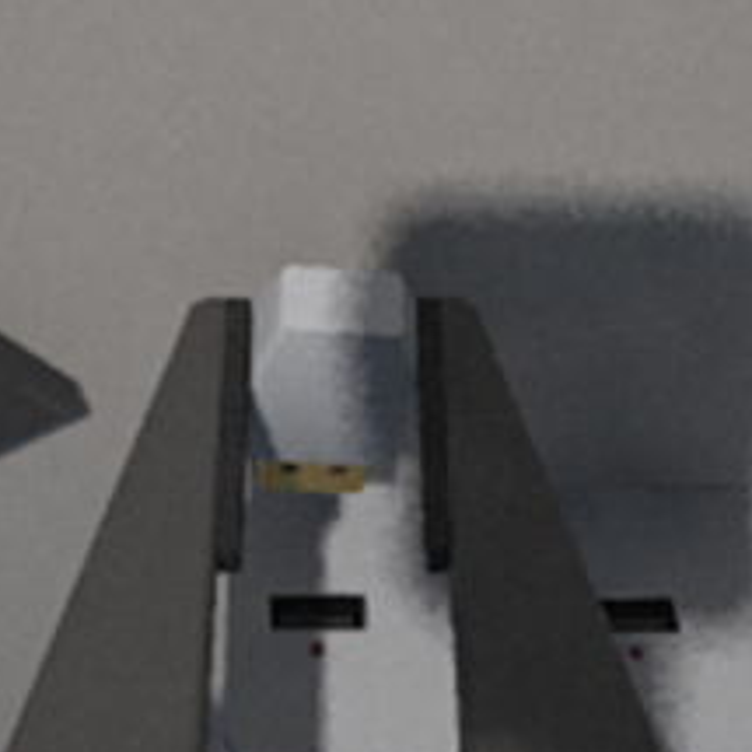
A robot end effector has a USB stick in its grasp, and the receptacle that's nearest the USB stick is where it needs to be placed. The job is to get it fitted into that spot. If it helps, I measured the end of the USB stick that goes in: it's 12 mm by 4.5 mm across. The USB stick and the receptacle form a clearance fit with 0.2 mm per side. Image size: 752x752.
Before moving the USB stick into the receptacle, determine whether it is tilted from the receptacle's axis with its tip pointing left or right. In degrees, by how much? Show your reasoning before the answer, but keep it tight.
Tip at [310, 475]
30 mm back along its center line: [336, 331]
If it were straight, that would be at [317, 316]
The difference has a component of 19.8 px right
At about 10.16 px/mm, that's 19.8 / 10.16 = 1.9 mm
Its back end leans asin(1.9 / 30) = 4° that way, so its tip points left
=> Left, 4°
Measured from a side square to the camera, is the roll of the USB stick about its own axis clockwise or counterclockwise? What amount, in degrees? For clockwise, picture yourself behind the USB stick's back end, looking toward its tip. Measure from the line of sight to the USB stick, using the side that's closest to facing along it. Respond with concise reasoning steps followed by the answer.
Across its tip, its midline runs from [258, 472] to [362, 477]
Square to the camera, that would run from [259, 465] to [361, 484]
So it's rolled about 9° counterclockwise
=> Counterclockwise, 9°
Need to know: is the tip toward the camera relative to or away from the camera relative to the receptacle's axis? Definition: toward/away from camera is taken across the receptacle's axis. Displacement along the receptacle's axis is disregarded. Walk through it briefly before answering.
Tip at [310, 475], receptacle at [317, 612]
Gap along the axis ≈ 29.3 mm
Pushed straight in, it lands at [305, 591]
Its miss has a component of 20.1 px away from the camera
Scale that way ≈ 7.01 px/mm
Offset = 20.1 / 7.01 = 2.9 mm
=> Away
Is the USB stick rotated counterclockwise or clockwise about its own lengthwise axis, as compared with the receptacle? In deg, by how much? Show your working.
Across its tip, its midline runs from [258, 472] to [362, 477]
Matched to the receptacle, that would run from [258, 472] to [362, 477]
So it's rolled about 0°
=> 0°
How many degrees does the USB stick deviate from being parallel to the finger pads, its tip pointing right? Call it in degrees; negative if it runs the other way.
-6
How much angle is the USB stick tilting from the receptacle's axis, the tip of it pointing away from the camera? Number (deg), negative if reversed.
3
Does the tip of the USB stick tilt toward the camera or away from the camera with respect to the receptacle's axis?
Away
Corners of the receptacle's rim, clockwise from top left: [269, 594], [364, 595], [365, 630], [269, 629]
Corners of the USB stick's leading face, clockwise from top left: [259, 455], [361, 460], [362, 495], [257, 490]
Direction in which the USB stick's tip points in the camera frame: [-0.10, 0.58, 0.81]
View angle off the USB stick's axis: 28°
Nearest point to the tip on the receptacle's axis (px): [324, 497]
